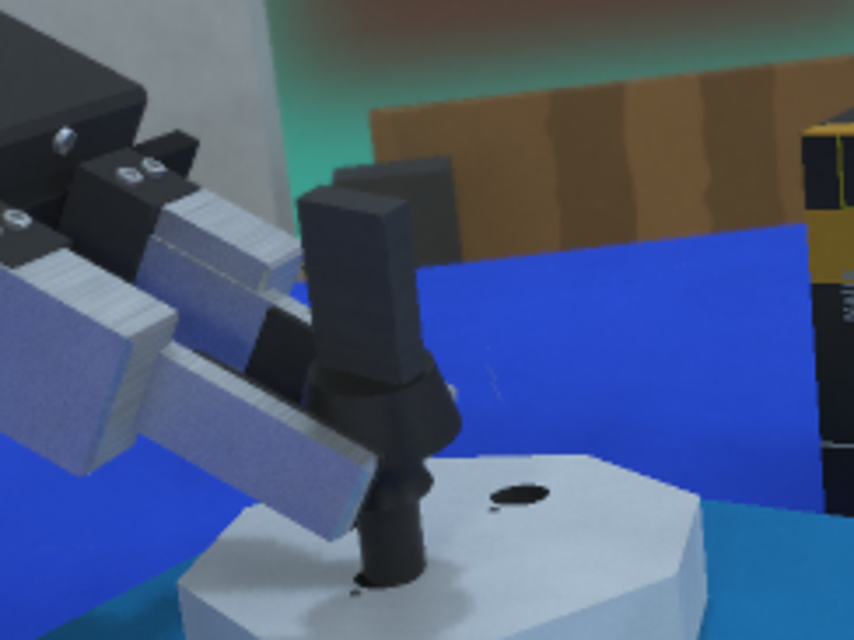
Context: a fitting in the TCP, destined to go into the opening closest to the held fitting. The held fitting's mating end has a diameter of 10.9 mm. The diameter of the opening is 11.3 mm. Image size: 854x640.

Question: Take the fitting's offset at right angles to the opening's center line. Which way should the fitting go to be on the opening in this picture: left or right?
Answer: left
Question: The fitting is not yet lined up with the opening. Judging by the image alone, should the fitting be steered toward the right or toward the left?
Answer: Toward the left
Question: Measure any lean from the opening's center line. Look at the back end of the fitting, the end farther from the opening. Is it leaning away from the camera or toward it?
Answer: Toward it
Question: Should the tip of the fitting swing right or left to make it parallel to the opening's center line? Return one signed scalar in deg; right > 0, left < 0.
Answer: 1
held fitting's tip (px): (394, 569)
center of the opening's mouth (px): (386, 575)
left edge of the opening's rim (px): (353, 580)
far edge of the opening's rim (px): (384, 563)
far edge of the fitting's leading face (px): (392, 553)
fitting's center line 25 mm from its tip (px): (379, 441)
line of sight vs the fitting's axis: 57°
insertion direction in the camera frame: [0.11, 0.96, 0.25]
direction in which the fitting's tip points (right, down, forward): [0.08, 0.90, 0.44]
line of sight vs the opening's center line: 68°
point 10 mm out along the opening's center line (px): (379, 520)
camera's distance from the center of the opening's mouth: 31.9 cm
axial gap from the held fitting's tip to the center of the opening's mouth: 0.0012 m
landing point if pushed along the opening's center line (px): (395, 576)
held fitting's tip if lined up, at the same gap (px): (385, 569)
